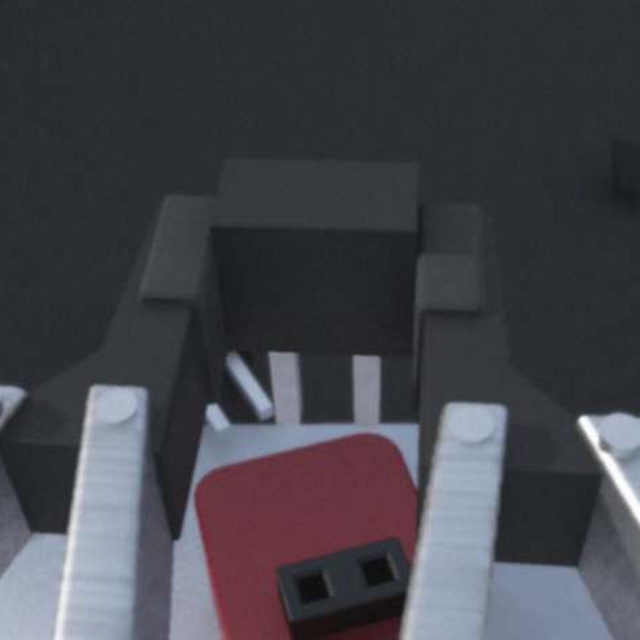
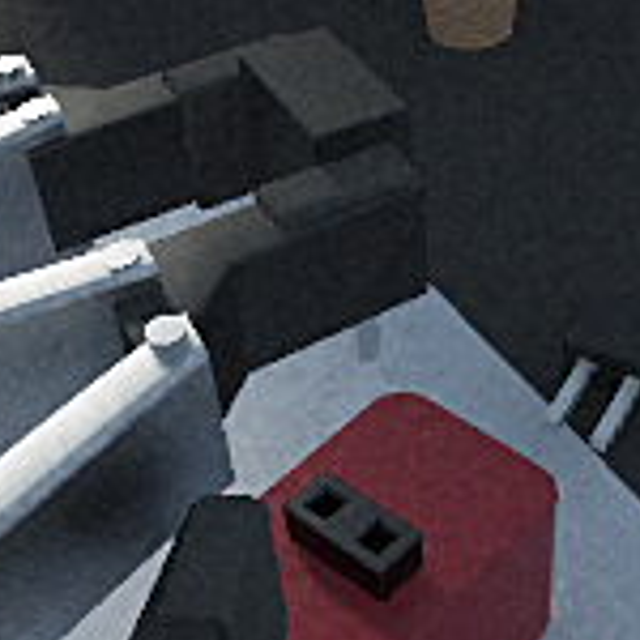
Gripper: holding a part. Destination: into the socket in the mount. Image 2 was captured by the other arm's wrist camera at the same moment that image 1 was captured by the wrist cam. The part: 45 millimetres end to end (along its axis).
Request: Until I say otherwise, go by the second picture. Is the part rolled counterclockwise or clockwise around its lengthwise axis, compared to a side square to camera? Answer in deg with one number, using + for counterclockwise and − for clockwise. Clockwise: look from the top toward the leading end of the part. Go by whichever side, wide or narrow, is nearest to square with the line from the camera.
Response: +22
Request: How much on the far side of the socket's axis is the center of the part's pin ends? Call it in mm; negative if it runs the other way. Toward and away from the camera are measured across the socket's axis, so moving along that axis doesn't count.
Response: +3.9
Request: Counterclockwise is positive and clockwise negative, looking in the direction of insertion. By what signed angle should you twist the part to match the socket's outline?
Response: +21°
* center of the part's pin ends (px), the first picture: (328, 417)
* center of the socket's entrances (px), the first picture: (345, 577)
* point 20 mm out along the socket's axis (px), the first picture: (344, 514)
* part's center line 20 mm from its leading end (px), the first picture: (323, 328)
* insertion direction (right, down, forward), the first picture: [0.05, 0.69, 0.72]
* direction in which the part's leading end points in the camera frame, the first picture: [0.05, 0.69, 0.72]
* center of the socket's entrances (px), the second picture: (350, 519)
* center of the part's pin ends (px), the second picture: (347, 329)
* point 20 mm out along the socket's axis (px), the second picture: (340, 440)
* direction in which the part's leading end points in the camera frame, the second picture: [0.03, 0.56, 0.83]
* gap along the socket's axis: 40.1 mm
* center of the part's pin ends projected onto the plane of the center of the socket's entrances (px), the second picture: (365, 499)
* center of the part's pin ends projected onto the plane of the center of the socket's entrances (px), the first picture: (333, 555)
